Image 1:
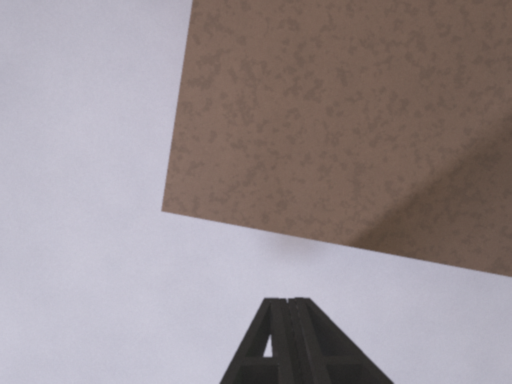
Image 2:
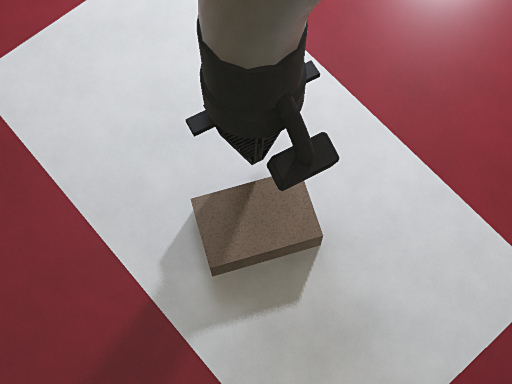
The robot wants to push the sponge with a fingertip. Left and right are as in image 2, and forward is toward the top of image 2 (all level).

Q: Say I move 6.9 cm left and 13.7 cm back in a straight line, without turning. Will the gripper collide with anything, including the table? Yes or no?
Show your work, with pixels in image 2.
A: Path of the gripper's tip: (255, 158) to (174, 304)
Height above the table: 1.7 cm to 1.7 cm
After 2.7 cm, a finger hits the sponge at (235, 186).
Answer: Yes
